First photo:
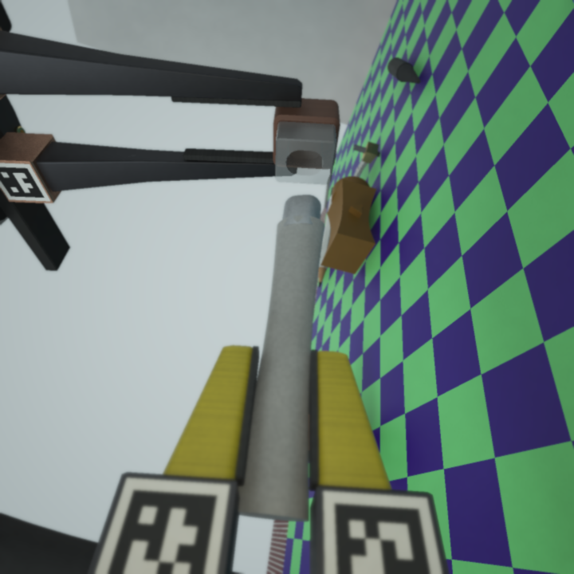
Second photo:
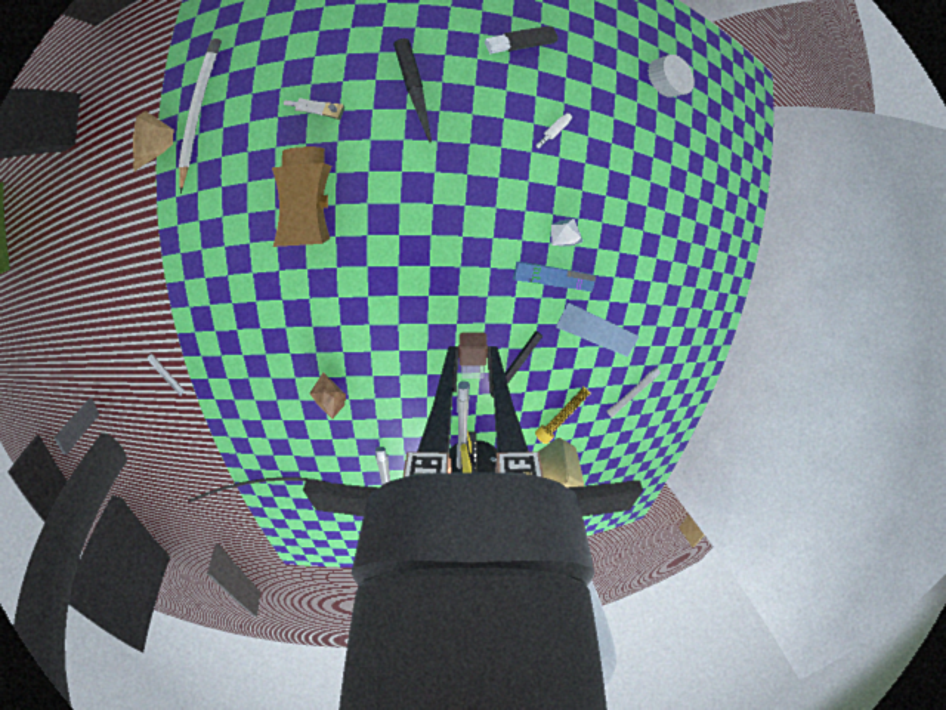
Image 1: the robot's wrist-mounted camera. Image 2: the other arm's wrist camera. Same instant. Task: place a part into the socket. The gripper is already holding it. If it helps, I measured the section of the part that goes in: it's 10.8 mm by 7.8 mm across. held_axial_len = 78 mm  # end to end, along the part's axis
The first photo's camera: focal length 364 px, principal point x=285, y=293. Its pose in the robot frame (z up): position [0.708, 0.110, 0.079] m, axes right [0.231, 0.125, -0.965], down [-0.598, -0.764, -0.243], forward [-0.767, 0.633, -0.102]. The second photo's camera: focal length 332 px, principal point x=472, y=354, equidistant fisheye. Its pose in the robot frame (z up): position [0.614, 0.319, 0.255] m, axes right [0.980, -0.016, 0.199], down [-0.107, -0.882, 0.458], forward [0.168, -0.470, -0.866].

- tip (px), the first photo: x=302, y=205
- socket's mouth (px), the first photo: x=304, y=163
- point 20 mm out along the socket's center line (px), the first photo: x=303, y=205
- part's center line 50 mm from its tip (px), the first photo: x=285, y=361
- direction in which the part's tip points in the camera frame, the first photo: [0.10, -0.80, 0.59]
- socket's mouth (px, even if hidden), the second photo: x=473, y=371
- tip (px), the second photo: x=463, y=385
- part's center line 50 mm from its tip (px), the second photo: x=462, y=438
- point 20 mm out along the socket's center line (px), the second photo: x=473, y=394
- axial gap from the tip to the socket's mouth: 12 mm
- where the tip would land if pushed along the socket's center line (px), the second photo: x=463, y=371
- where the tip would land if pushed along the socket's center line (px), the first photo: x=303, y=181

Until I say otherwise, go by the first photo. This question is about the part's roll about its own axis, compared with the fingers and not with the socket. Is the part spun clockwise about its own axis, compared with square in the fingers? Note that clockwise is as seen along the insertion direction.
no

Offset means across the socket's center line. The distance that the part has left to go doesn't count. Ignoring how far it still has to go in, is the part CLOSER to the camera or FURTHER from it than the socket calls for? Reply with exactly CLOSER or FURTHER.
FURTHER

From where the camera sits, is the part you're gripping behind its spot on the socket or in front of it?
Behind

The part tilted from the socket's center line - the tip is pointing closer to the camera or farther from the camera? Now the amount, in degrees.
closer, 1.9 degrees

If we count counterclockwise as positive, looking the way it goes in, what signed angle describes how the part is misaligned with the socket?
11.5°

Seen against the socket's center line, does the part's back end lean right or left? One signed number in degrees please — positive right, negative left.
-3.0

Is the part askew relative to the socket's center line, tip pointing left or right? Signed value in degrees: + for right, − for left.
3.0

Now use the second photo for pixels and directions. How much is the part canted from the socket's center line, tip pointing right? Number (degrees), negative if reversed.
2.1

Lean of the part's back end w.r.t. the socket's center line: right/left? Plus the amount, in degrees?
left, 2.1 degrees
